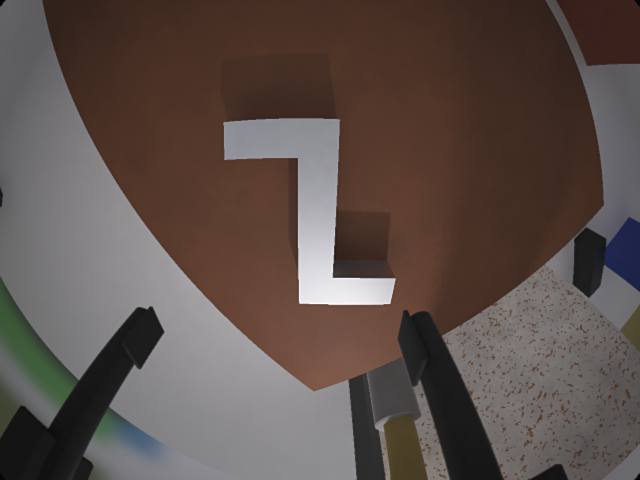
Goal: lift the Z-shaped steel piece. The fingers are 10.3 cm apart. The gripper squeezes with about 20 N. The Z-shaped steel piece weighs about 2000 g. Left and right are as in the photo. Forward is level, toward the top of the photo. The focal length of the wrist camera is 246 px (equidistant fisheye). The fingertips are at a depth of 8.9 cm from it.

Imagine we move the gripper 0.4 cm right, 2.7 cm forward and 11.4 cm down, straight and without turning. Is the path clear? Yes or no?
Yes

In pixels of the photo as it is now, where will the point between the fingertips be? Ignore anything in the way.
[299, 193]

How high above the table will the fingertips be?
2.8 cm

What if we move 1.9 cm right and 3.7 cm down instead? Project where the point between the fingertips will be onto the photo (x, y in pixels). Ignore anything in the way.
[316, 278]

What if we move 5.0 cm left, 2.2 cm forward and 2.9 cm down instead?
[176, 243]

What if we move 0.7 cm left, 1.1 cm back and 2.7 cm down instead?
[265, 307]

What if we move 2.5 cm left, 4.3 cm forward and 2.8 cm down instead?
[213, 202]

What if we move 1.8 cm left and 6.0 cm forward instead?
[191, 170]

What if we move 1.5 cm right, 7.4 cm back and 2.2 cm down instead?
[311, 385]

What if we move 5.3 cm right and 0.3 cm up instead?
[404, 333]

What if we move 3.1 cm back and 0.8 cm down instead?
[277, 362]
